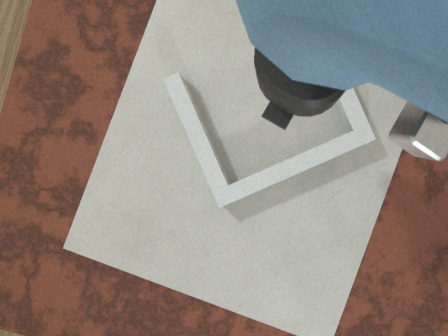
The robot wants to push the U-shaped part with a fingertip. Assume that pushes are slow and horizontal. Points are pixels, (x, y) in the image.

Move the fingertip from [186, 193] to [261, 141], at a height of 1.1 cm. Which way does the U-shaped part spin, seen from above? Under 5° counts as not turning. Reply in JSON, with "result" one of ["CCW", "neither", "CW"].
{"result": "neither"}
